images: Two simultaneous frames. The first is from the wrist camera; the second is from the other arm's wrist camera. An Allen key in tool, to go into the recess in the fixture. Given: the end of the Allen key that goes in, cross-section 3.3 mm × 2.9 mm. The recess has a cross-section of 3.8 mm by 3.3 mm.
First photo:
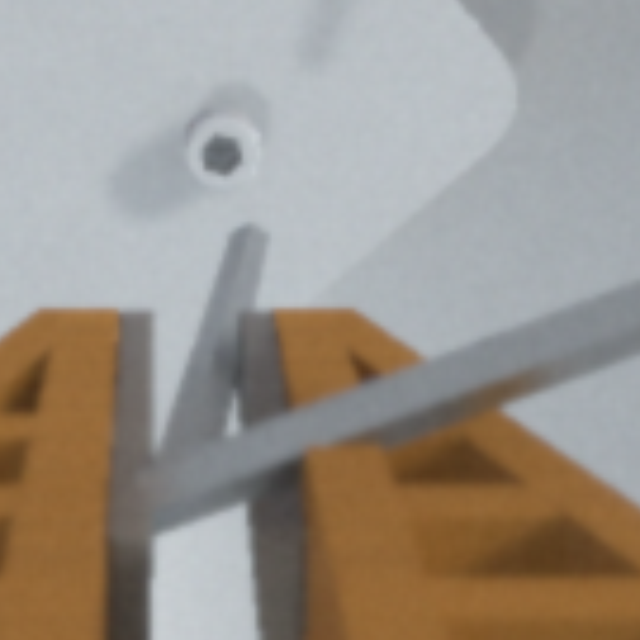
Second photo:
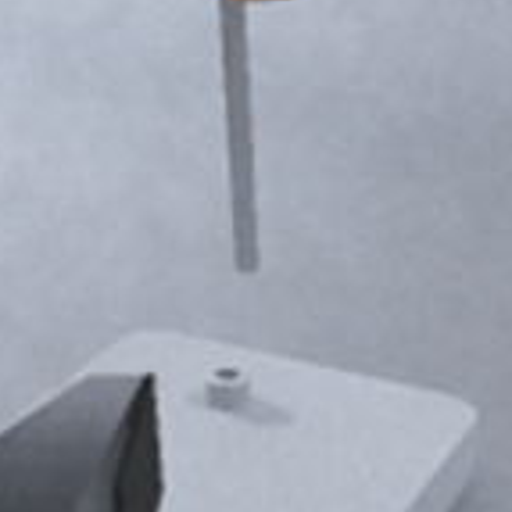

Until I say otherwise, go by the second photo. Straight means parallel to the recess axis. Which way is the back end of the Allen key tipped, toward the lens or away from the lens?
Toward the lens
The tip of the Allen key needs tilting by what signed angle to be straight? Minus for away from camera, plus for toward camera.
+7°
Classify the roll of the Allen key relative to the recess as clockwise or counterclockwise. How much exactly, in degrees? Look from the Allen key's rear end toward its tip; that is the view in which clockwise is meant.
Hard to tell from this view: probably between 32° clockwise and 3° clockwise. A closer look or another angle would help.
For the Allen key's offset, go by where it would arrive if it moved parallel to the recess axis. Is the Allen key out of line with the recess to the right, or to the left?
right
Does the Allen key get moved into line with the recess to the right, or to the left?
left
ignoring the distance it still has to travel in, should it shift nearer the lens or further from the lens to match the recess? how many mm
nearer the lens, 3.0 mm
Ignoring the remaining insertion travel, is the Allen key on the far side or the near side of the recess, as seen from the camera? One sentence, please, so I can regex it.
It is on the far side.
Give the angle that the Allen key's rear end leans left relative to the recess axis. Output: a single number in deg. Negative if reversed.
3
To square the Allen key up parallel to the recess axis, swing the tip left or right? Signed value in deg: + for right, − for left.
-3
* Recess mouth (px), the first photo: (221, 155)
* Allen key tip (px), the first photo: (249, 243)
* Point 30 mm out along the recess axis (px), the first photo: (232, 254)
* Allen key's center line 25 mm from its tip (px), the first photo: (230, 308)
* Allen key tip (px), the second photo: (247, 268)
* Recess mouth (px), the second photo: (227, 374)
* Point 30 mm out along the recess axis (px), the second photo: (228, 163)
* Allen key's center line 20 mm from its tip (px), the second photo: (239, 130)
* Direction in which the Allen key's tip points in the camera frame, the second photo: [0.00, 0.80, 0.60]
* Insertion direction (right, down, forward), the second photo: [-0.05, 0.87, 0.50]
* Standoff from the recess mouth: 14.3 mm
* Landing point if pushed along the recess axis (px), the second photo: (246, 364)
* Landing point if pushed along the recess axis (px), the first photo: (243, 196)
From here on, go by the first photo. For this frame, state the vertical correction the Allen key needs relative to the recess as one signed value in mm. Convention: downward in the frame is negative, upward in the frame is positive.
+3.5 mm
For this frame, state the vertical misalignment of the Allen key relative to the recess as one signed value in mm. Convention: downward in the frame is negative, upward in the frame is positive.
-3.5 mm
